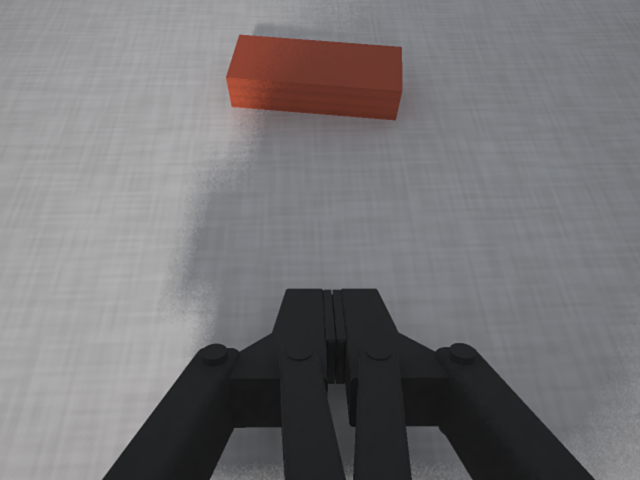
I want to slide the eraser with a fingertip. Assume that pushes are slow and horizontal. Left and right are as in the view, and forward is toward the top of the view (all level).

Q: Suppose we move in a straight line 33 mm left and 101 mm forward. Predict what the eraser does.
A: It slides, and turns clockwise by about 40° (seen from above).

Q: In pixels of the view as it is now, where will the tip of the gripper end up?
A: (236, 46)

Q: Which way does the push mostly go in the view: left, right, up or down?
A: up

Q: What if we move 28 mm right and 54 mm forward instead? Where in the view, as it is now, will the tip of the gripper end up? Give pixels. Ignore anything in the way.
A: (421, 145)

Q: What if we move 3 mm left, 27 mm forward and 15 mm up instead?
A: (319, 180)
